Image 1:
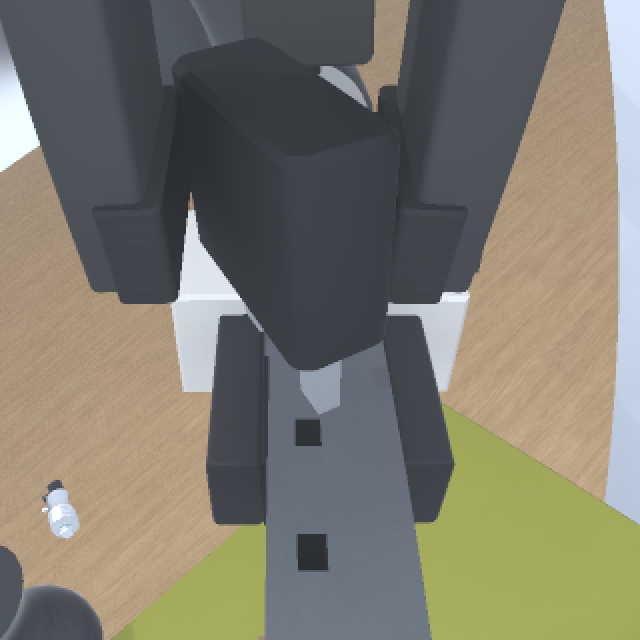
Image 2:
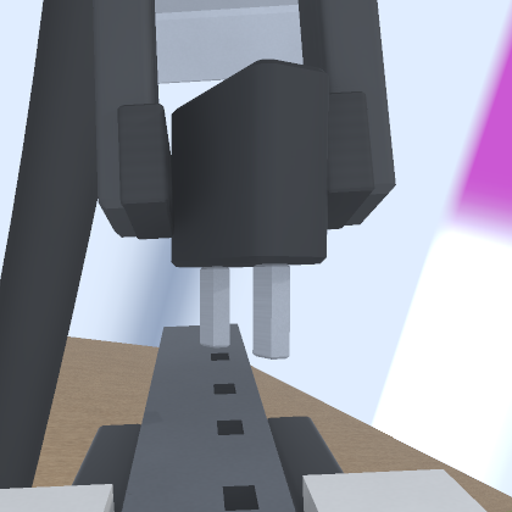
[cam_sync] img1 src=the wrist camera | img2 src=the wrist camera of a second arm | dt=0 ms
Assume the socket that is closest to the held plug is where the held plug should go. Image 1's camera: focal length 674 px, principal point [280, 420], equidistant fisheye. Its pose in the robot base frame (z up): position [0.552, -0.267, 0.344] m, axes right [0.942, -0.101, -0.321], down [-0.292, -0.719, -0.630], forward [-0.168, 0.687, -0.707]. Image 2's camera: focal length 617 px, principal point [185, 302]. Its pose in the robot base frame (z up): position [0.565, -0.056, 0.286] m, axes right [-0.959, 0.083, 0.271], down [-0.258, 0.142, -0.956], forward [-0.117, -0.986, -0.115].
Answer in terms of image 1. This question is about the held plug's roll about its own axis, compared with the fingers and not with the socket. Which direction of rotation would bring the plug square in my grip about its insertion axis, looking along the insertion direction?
Clockwise

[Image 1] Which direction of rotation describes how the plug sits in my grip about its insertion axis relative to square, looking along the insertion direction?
Counterclockwise

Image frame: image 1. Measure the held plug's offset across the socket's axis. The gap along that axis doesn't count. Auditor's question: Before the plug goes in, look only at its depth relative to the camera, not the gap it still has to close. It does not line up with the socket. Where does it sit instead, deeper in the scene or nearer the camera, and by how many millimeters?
Nearer the camera, 2.8 mm

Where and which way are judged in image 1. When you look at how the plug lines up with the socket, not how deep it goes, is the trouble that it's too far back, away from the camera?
No

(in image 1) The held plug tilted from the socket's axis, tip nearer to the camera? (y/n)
no

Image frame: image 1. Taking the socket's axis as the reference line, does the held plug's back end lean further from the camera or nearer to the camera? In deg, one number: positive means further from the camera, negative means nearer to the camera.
-9

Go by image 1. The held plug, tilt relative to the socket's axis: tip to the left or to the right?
right

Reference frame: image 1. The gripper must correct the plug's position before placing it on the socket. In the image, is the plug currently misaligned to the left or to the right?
To the left

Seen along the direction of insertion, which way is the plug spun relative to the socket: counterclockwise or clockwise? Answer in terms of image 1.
It's spun counterclockwise.

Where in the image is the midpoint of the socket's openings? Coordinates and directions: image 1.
[306, 391]

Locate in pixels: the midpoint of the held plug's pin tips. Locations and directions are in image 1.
[289, 357]

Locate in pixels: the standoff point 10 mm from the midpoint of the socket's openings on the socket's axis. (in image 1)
[307, 350]

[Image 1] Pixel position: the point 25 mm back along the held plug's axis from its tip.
[282, 246]

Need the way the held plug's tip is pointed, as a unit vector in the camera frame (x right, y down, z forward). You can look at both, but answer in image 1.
[0.05, 0.60, 0.80]

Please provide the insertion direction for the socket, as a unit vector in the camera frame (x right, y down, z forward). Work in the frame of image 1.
[0.00, 0.72, 0.70]

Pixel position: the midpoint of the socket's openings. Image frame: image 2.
[227, 406]

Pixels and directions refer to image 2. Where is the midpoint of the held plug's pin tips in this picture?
[240, 351]

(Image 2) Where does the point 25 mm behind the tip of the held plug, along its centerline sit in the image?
[241, 227]

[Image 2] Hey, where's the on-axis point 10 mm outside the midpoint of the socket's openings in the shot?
[224, 358]

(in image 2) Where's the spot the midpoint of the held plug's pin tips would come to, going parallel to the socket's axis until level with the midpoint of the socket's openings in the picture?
[242, 401]

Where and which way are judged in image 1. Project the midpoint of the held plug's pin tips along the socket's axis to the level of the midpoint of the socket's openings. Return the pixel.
[289, 400]

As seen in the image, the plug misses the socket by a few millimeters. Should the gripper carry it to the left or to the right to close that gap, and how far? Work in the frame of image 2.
To the left, 3.1 mm
